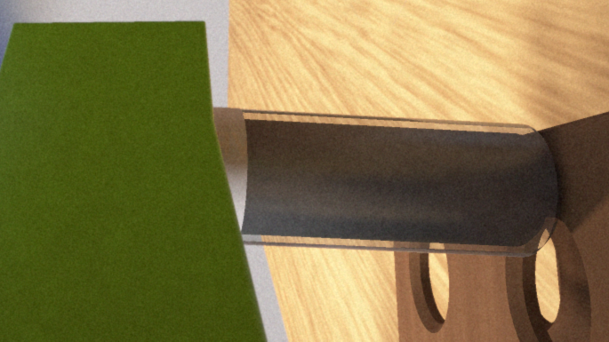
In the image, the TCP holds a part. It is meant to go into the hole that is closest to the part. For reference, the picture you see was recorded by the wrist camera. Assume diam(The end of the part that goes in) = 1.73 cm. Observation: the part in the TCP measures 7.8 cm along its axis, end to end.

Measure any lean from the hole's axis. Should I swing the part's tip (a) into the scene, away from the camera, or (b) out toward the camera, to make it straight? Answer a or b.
b

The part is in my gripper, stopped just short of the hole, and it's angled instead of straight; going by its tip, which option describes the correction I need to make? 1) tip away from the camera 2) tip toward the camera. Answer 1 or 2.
2

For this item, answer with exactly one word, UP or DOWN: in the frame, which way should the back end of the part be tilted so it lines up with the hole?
DOWN

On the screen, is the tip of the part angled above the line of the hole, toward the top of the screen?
No

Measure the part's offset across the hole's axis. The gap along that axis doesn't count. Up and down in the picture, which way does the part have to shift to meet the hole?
Down

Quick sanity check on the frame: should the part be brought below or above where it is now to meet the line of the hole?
Below

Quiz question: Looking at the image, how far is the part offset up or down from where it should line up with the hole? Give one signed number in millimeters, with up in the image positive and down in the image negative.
+12.8 mm
